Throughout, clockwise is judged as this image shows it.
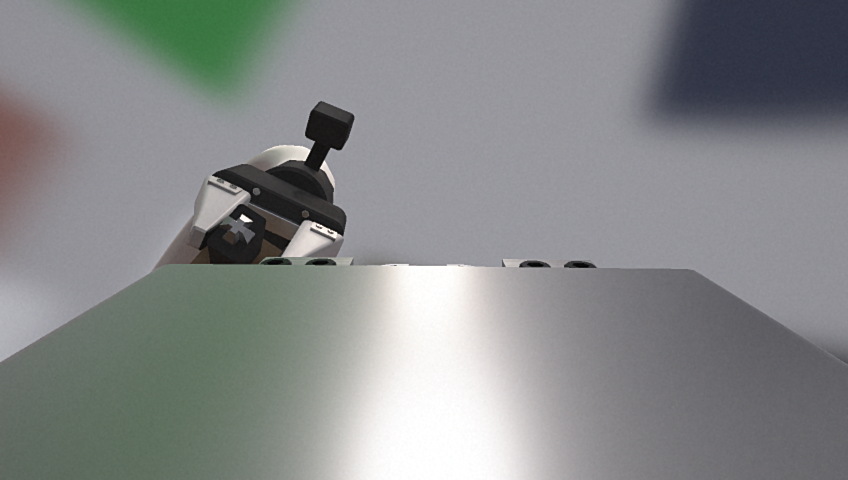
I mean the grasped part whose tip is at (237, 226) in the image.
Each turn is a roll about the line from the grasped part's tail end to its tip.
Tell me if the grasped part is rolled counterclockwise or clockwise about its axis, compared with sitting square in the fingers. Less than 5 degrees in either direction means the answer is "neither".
clockwise
